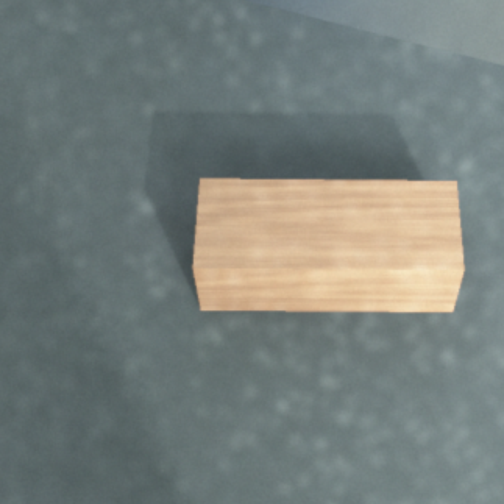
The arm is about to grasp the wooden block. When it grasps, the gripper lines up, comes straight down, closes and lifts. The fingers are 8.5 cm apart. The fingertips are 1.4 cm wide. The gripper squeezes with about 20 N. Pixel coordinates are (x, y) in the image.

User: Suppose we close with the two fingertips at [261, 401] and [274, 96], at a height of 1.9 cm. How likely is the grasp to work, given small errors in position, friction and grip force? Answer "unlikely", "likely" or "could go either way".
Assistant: could go either way
